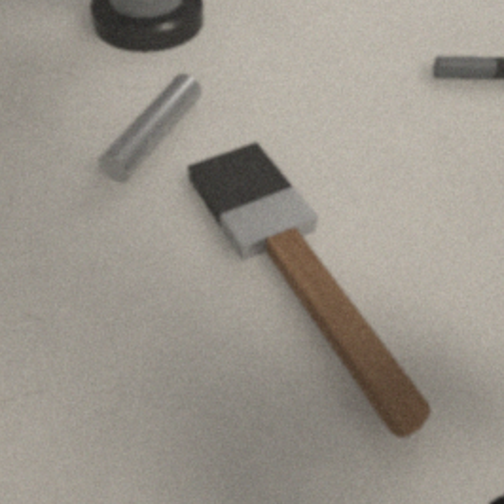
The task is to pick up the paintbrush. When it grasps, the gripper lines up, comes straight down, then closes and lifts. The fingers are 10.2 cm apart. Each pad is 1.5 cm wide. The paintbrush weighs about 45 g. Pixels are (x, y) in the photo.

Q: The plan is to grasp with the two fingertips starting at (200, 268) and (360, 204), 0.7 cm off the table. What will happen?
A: It's held firmly, and lifts cleanly.
